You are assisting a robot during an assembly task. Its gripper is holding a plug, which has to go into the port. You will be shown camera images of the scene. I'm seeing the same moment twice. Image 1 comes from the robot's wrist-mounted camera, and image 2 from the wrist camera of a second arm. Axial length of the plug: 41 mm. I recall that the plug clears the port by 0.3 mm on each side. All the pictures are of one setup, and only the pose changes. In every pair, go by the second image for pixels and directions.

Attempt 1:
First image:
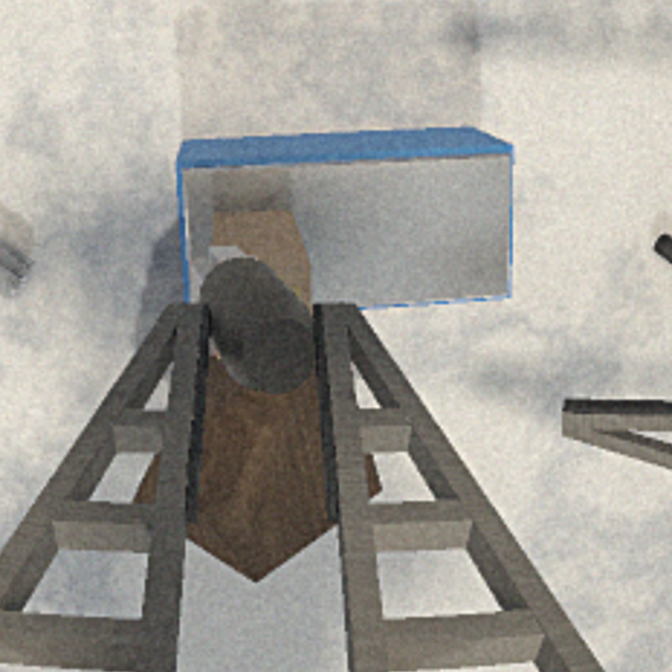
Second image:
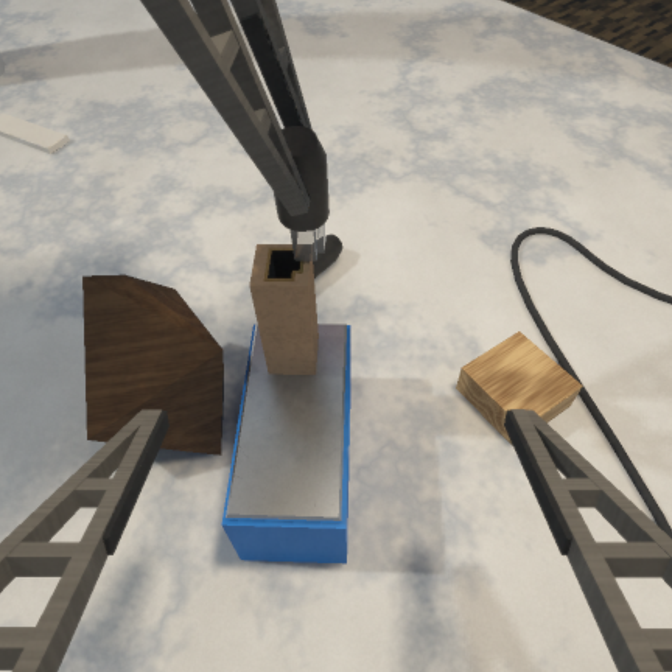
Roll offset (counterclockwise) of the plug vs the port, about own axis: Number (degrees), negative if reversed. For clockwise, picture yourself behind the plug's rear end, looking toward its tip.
-2
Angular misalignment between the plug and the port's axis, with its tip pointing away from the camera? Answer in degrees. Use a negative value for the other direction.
10
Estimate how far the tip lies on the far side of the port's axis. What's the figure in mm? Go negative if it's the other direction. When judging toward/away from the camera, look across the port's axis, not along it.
5.5

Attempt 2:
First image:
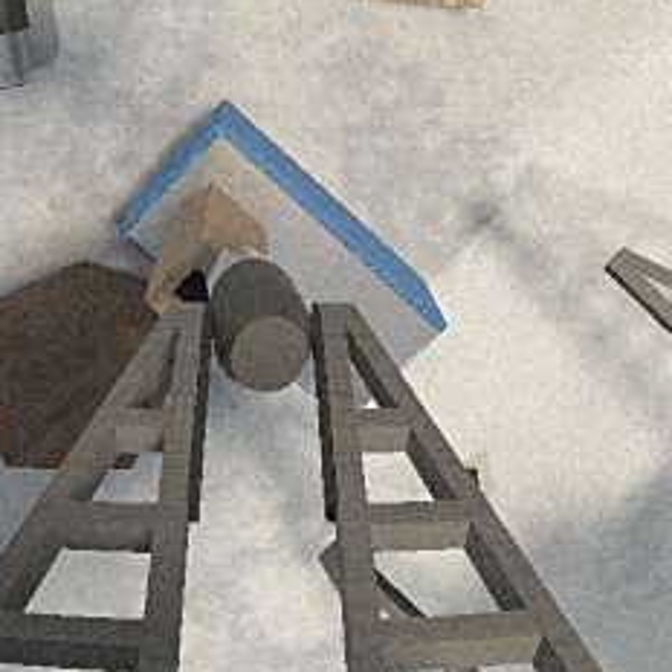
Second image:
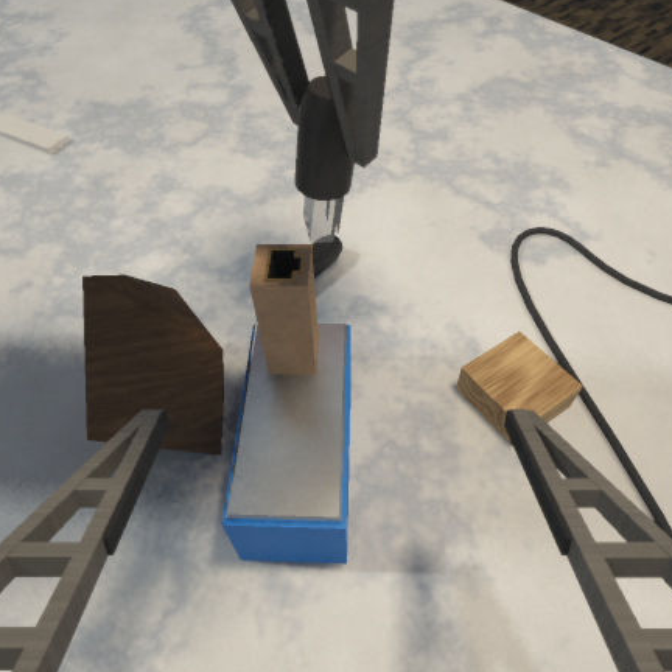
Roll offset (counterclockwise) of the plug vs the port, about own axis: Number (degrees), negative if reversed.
14
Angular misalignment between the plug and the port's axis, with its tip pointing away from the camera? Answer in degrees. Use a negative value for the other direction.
1

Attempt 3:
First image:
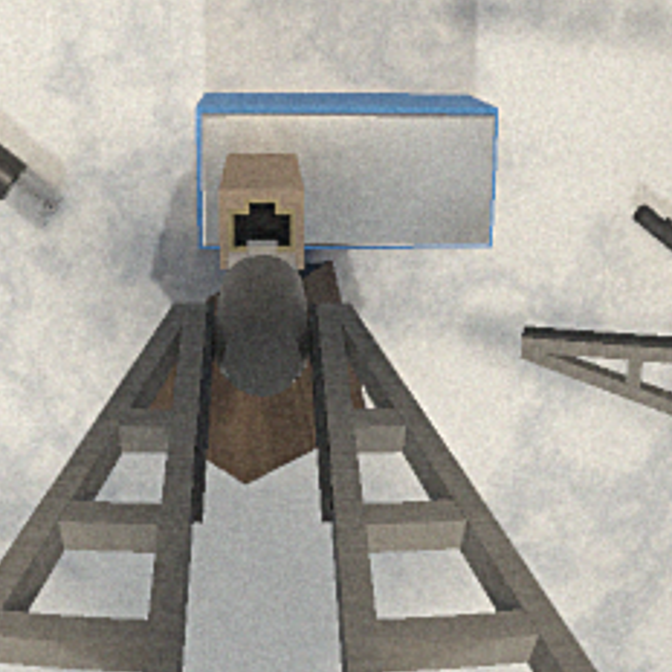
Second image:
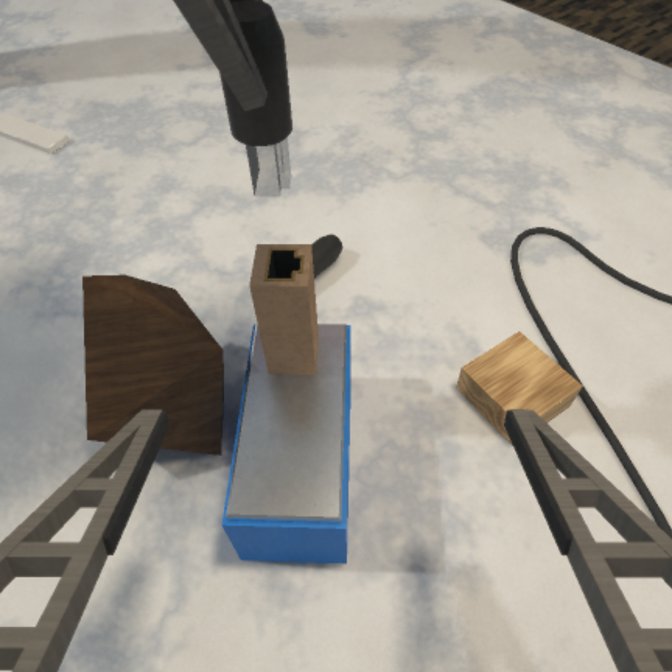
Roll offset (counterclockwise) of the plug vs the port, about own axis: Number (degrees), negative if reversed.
0
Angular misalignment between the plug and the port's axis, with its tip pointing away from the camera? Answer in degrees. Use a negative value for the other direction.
0
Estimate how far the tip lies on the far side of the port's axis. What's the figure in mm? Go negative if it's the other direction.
0.0
